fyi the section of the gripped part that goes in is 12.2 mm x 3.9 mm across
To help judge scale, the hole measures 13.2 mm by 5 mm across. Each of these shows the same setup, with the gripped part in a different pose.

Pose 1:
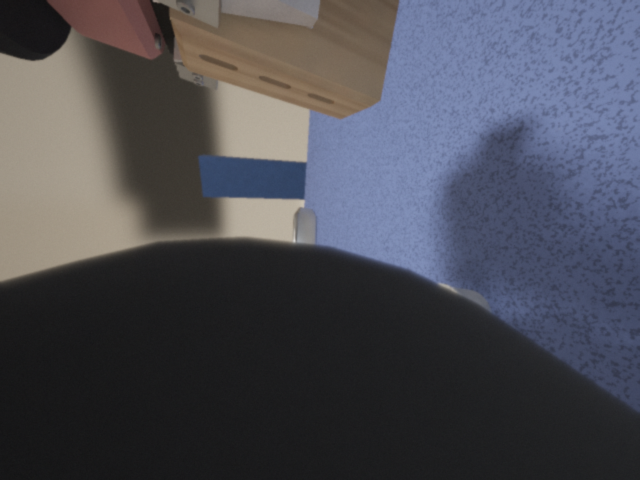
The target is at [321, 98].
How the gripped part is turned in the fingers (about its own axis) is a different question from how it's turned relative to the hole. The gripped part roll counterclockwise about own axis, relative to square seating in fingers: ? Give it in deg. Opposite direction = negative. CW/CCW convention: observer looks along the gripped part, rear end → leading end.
-26.5
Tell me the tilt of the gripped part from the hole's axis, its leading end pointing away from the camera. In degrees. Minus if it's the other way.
21.4
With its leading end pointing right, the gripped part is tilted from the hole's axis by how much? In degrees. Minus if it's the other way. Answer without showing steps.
-5.6
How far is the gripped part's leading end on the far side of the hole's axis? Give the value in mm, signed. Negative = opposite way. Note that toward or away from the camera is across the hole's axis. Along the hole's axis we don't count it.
-4.1
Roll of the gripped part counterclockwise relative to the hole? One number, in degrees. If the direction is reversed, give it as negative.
-1.4

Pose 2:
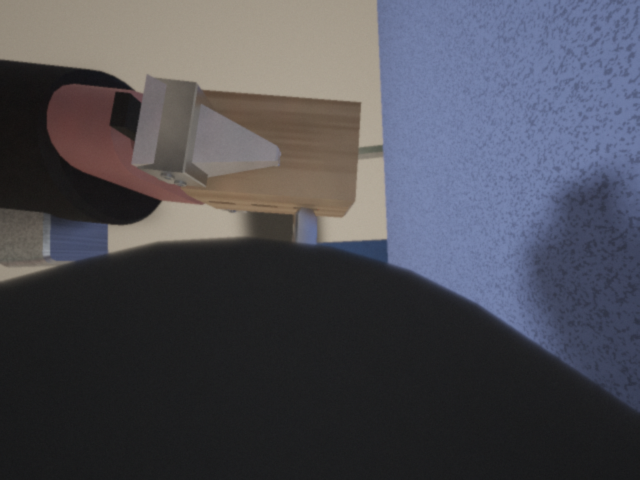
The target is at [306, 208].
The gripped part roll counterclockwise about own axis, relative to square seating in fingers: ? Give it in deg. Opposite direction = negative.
-29.6
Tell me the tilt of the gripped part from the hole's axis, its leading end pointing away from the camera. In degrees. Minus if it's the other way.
4.4
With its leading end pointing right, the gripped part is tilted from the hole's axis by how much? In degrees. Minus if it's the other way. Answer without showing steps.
-2.1
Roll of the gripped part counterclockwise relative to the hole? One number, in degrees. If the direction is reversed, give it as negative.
-29.6

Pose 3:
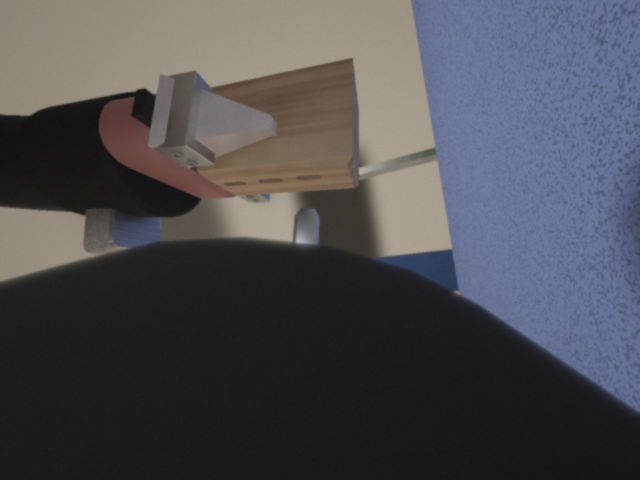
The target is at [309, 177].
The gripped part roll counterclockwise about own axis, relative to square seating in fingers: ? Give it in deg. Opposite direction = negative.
0.0
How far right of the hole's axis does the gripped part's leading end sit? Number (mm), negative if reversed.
-0.5
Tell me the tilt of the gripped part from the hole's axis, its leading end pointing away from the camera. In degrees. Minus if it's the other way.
0.8
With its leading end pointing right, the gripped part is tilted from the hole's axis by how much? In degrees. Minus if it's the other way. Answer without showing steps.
1.3
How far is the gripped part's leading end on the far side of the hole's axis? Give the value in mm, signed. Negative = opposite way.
-1.7
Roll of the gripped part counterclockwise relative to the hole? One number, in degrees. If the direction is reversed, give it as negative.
-15.5

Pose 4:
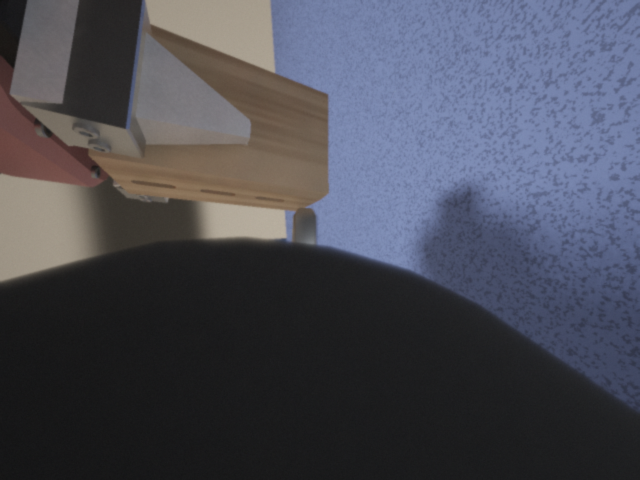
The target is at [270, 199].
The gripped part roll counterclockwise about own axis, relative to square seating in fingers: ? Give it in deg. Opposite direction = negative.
-6.4
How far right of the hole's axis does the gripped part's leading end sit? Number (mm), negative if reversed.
16.4
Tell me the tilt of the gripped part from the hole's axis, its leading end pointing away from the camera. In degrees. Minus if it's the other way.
3.1
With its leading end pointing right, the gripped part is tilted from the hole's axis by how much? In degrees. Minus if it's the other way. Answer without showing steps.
2.0
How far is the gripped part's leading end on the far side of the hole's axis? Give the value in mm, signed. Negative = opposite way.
5.5
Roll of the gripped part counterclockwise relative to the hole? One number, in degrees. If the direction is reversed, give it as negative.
20.4

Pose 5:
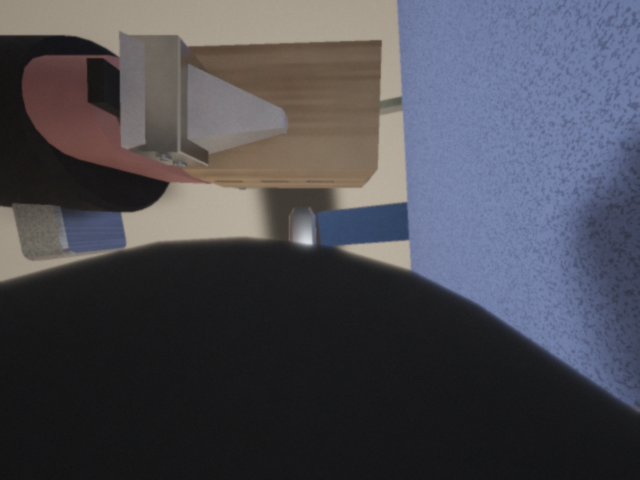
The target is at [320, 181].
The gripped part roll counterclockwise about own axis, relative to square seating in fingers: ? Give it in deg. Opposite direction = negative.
0.0
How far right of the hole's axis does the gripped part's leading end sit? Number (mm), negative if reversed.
-8.4
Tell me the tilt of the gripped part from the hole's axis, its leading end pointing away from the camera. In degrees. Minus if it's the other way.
3.4
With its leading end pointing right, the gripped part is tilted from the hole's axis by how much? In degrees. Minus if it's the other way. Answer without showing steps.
-1.7
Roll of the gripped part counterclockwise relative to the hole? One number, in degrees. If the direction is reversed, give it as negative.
-4.3

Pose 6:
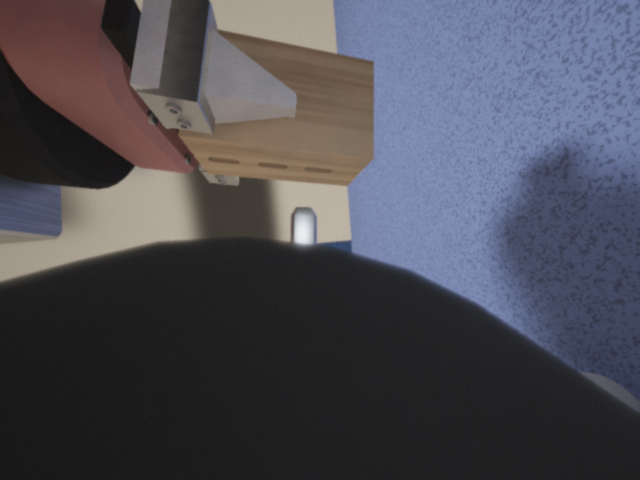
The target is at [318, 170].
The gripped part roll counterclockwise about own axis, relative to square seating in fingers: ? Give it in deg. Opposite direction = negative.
-11.3
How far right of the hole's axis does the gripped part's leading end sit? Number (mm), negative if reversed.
-6.1
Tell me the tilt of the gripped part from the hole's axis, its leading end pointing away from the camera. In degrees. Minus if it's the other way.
-6.4
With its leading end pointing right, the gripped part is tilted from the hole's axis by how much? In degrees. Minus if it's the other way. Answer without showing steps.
-1.0
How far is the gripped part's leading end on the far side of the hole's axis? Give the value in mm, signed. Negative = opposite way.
-2.6
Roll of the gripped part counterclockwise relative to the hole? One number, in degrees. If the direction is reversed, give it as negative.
-1.2

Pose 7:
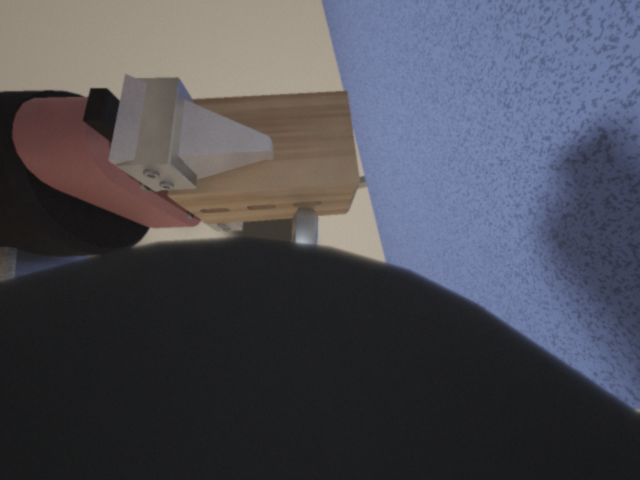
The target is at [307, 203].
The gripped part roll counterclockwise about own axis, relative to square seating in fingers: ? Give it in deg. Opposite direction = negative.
-6.3
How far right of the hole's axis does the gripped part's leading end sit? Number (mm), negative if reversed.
-0.8
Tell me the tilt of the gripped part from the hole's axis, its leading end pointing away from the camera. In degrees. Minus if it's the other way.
-5.4
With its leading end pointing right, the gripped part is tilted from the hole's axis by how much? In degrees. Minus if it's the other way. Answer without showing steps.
6.2
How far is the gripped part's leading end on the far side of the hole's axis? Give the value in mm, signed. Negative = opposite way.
3.6
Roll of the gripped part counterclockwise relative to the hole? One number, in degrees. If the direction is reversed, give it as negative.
-6.3

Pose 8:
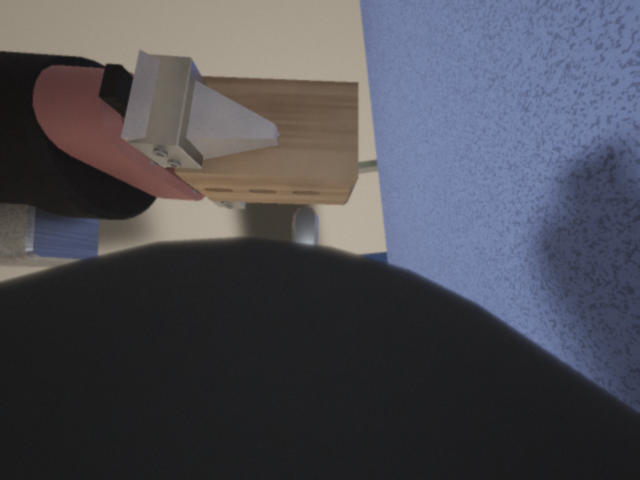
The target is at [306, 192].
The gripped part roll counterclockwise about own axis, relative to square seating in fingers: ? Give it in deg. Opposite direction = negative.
0.0
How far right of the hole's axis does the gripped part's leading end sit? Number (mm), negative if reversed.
0.0
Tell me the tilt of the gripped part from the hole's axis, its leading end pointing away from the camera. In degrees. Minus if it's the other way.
0.0
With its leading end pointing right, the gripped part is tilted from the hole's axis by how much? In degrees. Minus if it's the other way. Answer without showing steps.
0.0
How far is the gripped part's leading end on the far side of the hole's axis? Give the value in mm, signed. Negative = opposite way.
0.0
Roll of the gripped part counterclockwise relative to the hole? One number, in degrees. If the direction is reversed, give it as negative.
0.0
